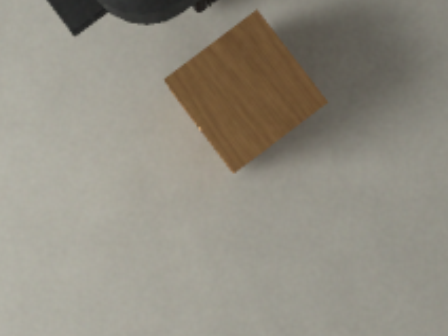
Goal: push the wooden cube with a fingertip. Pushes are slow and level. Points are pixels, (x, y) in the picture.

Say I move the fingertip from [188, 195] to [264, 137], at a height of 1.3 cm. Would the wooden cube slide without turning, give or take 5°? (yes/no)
no
